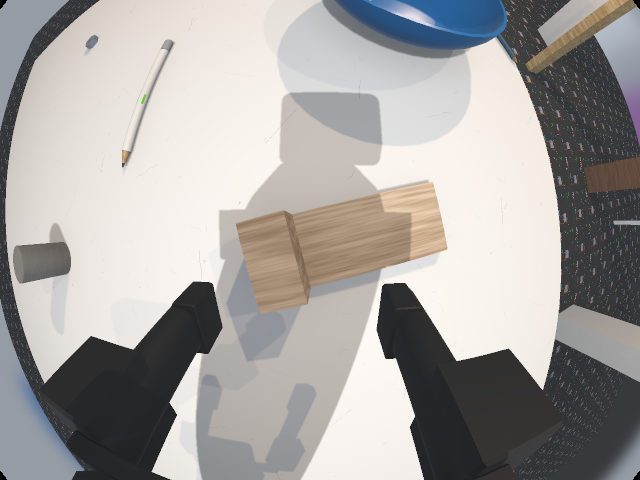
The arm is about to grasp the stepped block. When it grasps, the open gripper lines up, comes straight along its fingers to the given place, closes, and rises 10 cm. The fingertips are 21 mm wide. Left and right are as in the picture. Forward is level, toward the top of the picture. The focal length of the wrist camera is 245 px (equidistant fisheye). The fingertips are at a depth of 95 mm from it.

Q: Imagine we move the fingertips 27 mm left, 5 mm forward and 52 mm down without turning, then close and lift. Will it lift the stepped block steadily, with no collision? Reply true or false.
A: true
